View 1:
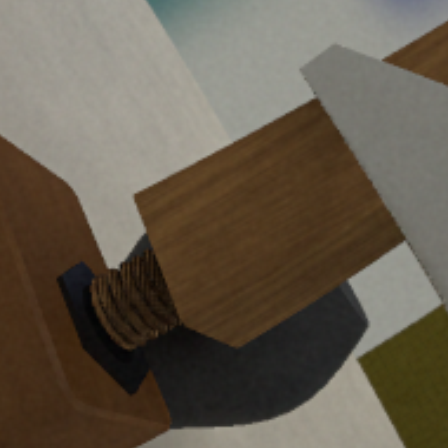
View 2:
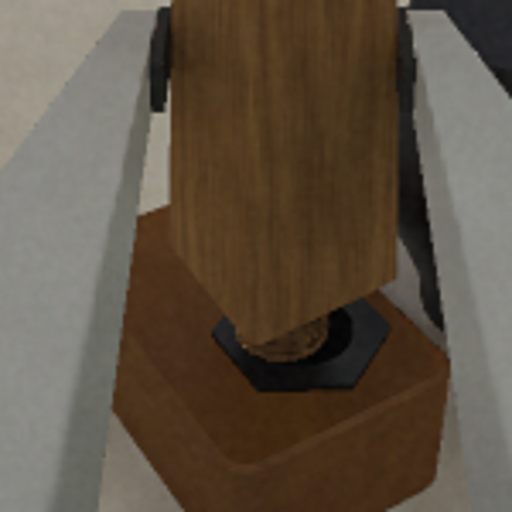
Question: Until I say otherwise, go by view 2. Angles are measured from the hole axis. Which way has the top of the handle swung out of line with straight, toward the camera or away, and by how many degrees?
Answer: Toward the camera, 4°
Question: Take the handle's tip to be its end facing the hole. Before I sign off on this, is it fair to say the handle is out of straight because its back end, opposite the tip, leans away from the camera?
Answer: No
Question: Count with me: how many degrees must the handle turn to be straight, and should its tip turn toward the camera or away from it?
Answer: 4 degrees, toward the camera.
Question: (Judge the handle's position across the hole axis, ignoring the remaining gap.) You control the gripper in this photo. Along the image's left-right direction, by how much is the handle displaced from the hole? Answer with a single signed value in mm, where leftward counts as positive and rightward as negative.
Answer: +3 mm
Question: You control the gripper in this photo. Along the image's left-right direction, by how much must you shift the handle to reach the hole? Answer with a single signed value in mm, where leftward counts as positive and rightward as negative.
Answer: -3 mm
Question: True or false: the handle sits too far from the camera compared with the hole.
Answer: False
